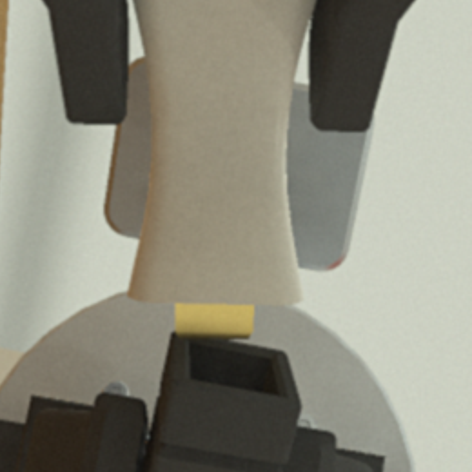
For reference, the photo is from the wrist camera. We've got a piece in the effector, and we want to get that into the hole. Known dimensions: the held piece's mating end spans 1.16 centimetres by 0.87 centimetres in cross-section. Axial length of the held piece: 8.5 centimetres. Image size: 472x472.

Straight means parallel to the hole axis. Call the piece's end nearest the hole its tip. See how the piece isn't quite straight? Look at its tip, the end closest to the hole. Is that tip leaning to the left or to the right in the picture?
Right
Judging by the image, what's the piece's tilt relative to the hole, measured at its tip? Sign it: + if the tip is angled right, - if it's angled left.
11.0°
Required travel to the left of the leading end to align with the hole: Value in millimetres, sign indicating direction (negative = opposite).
-3
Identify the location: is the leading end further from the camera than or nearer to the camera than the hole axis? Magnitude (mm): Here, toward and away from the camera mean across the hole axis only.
2 mm further
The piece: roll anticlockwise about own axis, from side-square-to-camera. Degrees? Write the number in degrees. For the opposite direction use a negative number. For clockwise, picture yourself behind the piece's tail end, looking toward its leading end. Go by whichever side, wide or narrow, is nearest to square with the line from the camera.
1.3
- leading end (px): [213, 324]
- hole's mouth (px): [233, 364]
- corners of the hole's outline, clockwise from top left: [189, 337], [271, 353], [282, 394], [191, 377]
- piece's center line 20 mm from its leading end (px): [217, 151]
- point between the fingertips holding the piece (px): [218, 84]
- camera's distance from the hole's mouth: 12.1 cm
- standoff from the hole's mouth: 4 mm
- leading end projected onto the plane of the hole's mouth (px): [206, 353]
